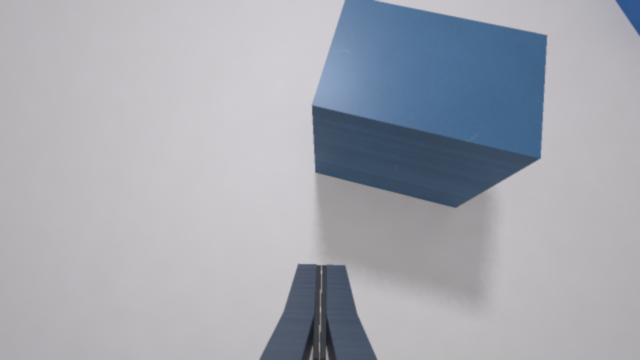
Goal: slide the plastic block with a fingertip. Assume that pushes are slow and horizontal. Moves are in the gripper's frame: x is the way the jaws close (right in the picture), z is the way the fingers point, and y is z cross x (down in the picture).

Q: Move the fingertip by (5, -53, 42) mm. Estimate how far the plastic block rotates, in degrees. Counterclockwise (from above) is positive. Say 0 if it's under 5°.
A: -32
